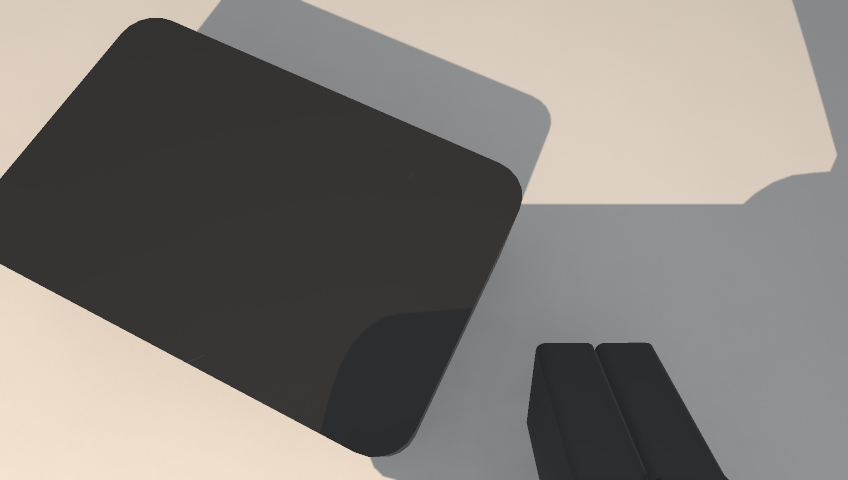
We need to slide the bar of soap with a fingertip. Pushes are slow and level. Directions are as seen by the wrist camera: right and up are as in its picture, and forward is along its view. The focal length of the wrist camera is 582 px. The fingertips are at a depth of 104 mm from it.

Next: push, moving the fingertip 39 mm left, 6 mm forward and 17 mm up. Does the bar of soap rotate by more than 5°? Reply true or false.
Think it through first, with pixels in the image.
The push goes from (586, 385) to (374, 285).
In the image, it goes mostly left.
The center of mass is at (267, 232). Projected to the push's height, it's at (269, 236).
The push's line passes through the center of mass.
Pushing left, through the center of mass, slides it with almost no turn.
Answer: false
